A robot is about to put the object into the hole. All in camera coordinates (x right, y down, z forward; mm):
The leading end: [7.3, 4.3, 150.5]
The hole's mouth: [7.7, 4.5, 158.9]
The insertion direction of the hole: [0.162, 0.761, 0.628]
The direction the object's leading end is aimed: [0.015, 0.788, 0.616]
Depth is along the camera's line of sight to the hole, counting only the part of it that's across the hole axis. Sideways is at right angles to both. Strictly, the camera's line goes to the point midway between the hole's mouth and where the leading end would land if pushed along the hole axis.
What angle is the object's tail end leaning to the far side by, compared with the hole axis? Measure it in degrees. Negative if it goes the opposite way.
1

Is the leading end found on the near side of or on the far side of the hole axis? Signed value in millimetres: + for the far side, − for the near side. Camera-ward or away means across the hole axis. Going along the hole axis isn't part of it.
-6.4

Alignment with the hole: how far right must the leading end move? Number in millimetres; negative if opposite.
0.0

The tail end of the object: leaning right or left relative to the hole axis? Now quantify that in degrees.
Right, 9°
